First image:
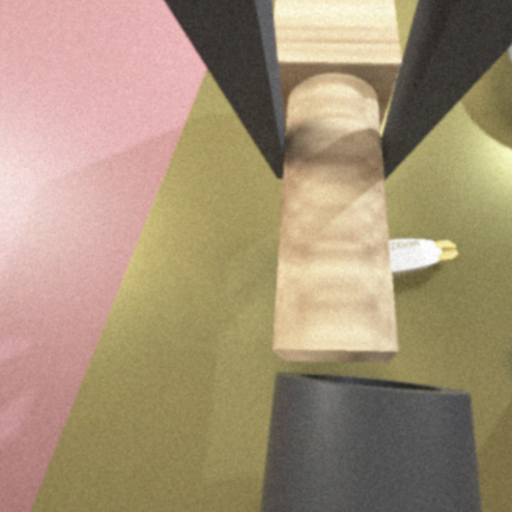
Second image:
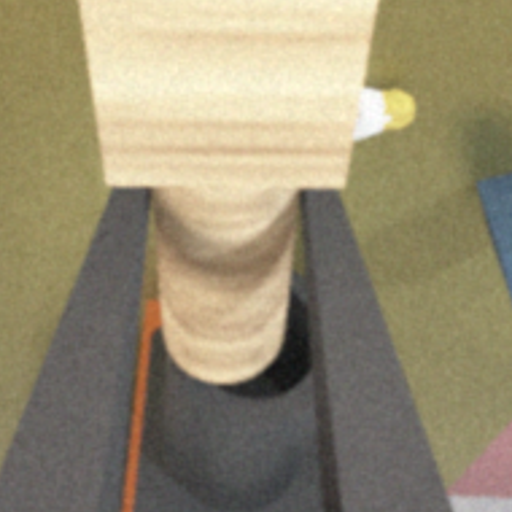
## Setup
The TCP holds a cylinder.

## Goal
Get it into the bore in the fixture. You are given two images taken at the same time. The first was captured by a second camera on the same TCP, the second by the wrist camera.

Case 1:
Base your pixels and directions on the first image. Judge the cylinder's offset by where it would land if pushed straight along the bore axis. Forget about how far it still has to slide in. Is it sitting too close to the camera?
Yes

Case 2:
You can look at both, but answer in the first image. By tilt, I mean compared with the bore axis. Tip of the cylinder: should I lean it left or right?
Left.

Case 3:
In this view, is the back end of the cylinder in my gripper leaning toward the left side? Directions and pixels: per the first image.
Yes
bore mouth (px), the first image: [368, 381]
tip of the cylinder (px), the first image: [335, 361]
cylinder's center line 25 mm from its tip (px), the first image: [333, 246]
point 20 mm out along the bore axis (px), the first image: [369, 283]
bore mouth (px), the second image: [254, 333]
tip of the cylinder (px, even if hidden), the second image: [223, 326]
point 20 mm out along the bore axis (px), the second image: [264, 284]
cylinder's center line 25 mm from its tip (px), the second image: [224, 261]
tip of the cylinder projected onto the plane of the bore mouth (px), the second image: [222, 334]
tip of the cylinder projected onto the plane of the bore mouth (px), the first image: [334, 378]

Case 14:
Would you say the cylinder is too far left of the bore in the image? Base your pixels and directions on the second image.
Yes

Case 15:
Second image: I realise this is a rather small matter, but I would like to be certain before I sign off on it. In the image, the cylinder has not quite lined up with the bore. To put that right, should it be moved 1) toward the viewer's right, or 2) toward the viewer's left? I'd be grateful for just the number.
1
